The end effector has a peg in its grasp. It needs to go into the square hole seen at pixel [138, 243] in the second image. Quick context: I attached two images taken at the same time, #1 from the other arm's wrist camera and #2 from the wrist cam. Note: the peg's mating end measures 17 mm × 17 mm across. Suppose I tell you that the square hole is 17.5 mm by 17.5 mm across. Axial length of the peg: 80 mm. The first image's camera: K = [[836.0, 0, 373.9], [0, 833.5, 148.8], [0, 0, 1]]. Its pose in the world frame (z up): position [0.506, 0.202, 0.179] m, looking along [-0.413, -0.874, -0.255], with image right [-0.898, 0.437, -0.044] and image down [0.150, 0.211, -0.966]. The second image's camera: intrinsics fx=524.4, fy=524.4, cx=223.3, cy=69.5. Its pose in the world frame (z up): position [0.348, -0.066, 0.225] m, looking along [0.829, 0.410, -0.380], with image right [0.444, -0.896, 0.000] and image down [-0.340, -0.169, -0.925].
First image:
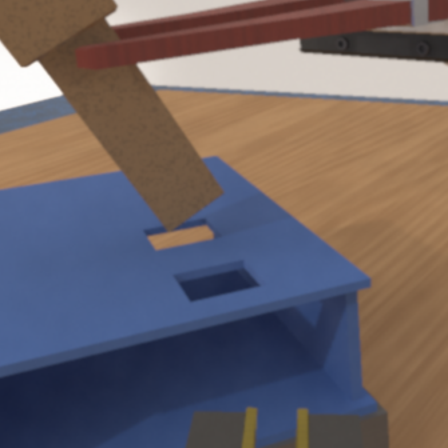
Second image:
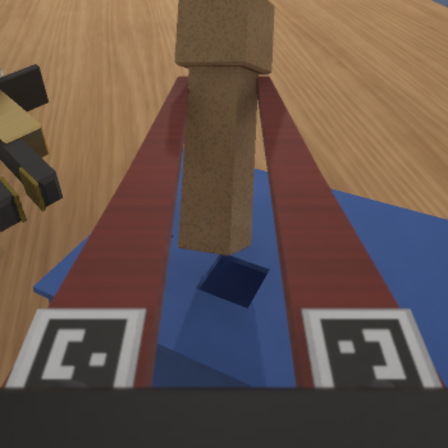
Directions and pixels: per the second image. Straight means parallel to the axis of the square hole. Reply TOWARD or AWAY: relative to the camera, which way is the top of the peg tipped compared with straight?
AWAY

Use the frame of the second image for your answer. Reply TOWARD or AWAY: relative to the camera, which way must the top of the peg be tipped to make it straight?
TOWARD

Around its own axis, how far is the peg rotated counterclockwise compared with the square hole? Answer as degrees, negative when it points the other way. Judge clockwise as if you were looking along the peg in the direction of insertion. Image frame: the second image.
2

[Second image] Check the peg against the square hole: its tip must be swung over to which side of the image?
Right

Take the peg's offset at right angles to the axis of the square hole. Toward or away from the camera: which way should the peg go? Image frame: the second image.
Away from the camera

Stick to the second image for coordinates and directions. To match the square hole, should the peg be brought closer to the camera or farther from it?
Farther

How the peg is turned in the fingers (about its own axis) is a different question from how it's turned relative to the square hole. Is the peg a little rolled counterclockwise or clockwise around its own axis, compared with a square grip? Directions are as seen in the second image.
clockwise

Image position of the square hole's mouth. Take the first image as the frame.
[218, 279]

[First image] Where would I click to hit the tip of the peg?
[187, 200]

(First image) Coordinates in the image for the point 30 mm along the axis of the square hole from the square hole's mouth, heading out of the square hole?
[206, 155]

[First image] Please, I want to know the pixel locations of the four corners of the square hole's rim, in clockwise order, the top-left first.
[172, 274], [243, 259], [267, 284], [190, 302]

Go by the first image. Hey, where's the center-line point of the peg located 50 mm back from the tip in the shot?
[75, 46]

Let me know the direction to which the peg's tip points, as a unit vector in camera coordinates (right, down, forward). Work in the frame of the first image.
[0.38, 0.73, 0.56]

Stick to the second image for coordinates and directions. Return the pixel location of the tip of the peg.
[215, 247]

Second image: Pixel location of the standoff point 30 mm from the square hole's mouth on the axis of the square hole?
[132, 168]

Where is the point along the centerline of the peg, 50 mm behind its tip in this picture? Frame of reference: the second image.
[223, 86]

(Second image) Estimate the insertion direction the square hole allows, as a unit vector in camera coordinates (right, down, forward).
[0.00, 0.93, 0.38]

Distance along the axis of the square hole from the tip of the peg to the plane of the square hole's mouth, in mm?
10.9 mm

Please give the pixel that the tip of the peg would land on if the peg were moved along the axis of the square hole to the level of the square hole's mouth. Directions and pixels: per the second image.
[215, 274]

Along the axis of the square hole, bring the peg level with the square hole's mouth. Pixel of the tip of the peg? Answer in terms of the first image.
[191, 239]
